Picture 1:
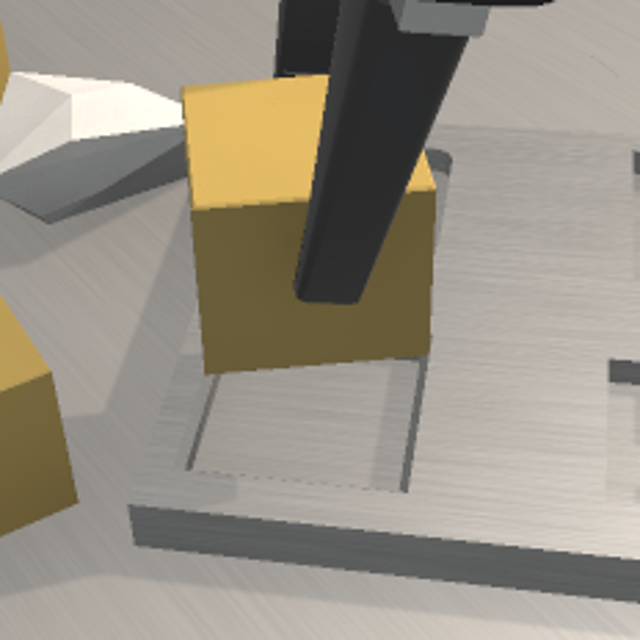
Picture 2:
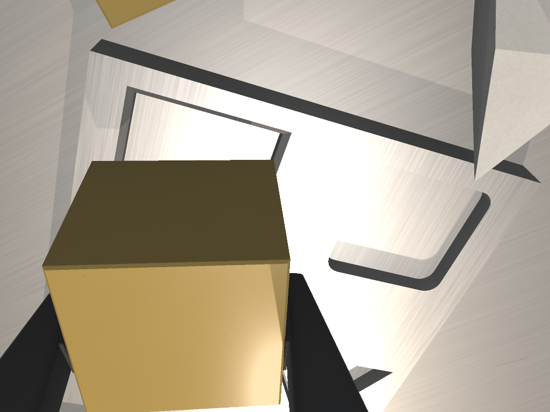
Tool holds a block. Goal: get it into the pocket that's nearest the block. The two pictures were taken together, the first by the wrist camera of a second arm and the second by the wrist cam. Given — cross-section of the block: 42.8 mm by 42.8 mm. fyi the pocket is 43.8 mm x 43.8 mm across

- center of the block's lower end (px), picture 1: x=304, y=298
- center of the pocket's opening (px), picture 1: x=307, y=398
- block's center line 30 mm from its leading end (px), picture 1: x=301, y=171
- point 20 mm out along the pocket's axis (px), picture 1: x=304, y=326
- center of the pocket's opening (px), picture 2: x=193, y=180
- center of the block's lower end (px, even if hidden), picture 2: x=190, y=230
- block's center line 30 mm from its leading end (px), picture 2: x=181, y=315
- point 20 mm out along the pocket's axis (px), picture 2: x=186, y=216
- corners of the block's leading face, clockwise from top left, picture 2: x=95, y=161, x=271, y=160, x=266, y=286, x=120, y=291
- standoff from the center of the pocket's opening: 26.2 mm
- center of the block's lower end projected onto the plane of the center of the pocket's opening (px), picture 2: x=198, y=181
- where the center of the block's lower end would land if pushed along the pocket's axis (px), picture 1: x=309, y=393
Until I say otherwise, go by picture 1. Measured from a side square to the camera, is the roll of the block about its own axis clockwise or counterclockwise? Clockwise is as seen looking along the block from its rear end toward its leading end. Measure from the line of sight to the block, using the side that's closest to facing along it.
counterclockwise
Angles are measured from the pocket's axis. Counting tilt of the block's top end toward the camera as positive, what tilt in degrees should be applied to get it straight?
2°
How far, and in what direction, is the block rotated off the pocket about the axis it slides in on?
16 degrees counterclockwise
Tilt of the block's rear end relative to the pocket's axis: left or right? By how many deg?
right, 1°
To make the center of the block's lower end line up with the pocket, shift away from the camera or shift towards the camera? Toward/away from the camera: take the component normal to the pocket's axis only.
towards
